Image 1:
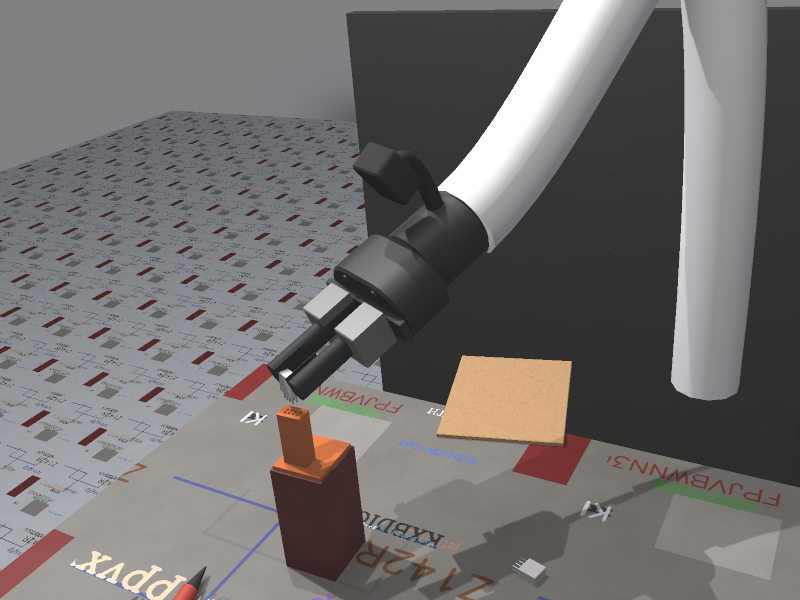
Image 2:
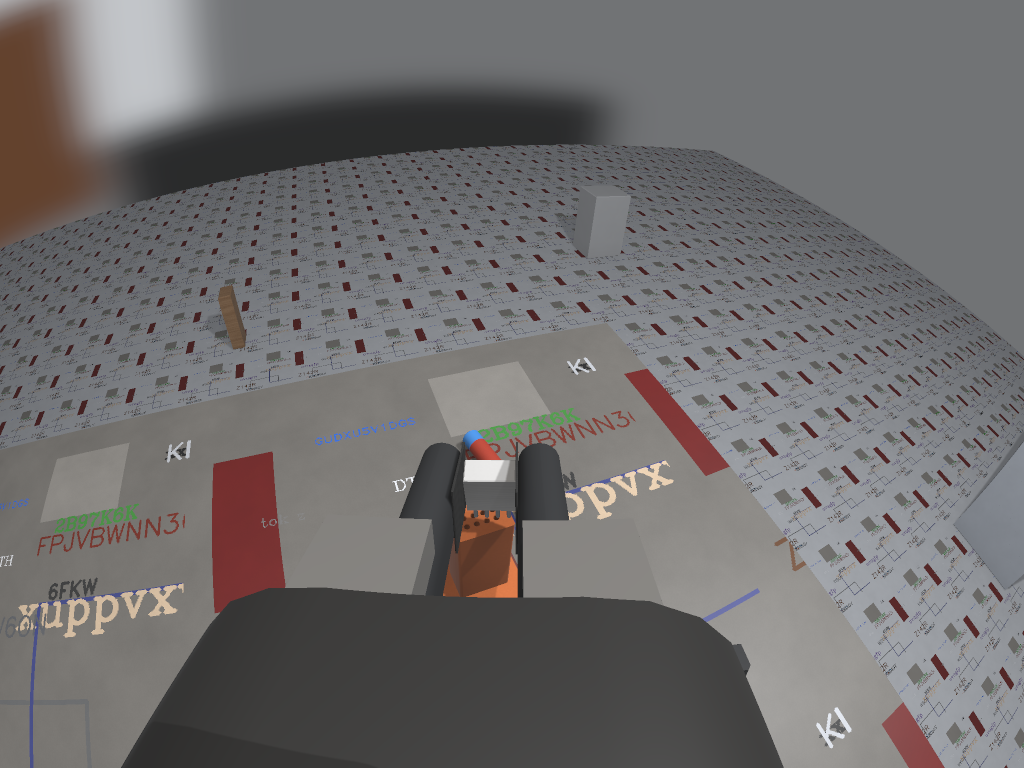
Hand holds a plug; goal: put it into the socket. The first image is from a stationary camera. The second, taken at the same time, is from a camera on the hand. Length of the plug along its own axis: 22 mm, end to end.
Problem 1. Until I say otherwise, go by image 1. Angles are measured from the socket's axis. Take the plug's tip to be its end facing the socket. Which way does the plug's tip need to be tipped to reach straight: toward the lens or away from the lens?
Toward the lens, by 3°.
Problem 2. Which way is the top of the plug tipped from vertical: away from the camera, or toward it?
toward
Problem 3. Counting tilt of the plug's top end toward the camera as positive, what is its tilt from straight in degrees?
3°
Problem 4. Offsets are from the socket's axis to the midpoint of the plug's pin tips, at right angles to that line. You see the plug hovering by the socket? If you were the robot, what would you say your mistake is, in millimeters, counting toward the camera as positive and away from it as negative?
-4.9 mm
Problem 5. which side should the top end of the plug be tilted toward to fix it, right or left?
left
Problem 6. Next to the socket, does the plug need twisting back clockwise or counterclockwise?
counterclockwise
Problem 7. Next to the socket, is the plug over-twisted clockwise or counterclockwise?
clockwise
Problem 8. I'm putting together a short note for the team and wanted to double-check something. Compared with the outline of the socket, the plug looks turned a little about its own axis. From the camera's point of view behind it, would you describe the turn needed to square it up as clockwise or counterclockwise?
Counterclockwise
